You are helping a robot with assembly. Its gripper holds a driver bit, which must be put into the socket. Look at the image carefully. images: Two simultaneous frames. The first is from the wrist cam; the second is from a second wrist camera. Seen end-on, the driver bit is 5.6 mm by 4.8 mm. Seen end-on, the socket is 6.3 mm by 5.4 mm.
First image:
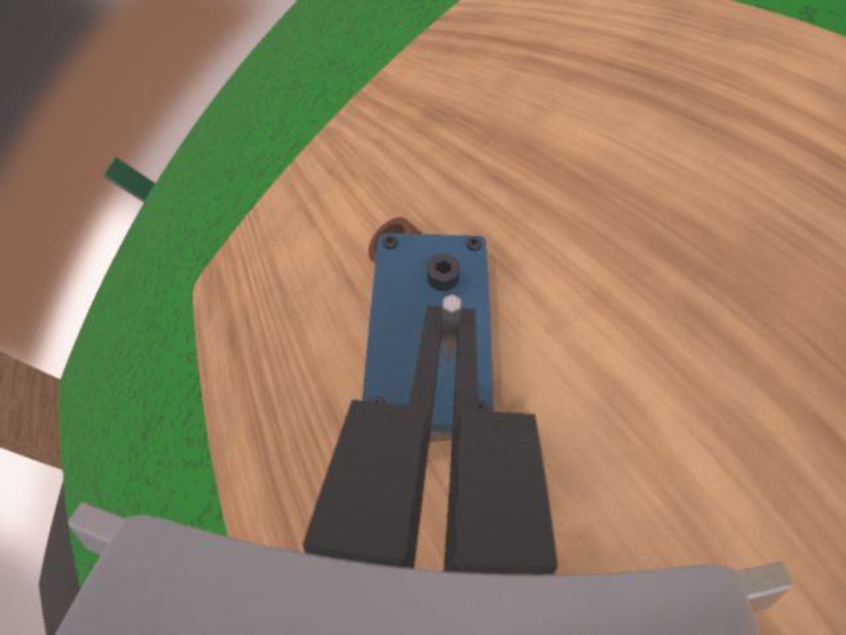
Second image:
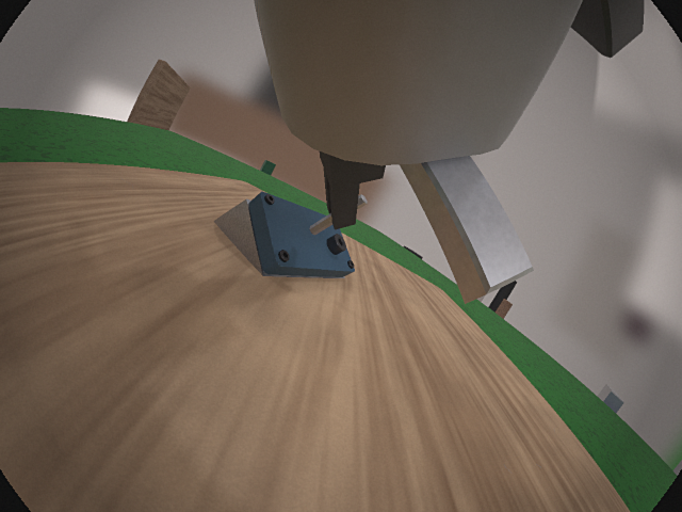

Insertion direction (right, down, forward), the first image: [0.01, 0.48, 0.88]
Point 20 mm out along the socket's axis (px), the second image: [365, 228]
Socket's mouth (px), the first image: [443, 266]
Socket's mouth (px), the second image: [341, 241]
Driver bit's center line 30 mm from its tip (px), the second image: [357, 203]
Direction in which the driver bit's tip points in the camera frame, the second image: [-0.80, 0.42, 0.43]
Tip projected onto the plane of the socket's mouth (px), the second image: [306, 234]
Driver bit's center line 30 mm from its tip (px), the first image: [451, 310]
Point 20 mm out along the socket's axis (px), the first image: [445, 233]
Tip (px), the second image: [312, 230]
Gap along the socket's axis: 0.45 cm
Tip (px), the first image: [447, 354]
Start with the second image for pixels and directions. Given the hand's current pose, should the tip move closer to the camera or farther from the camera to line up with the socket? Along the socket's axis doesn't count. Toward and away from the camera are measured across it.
Farther
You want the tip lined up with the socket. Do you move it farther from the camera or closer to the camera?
Farther
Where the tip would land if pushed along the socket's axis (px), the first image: [446, 359]
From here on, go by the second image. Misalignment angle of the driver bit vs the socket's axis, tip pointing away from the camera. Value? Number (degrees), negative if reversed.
0
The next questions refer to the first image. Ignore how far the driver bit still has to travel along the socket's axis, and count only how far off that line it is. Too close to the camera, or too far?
Too close.
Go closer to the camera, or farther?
Farther.
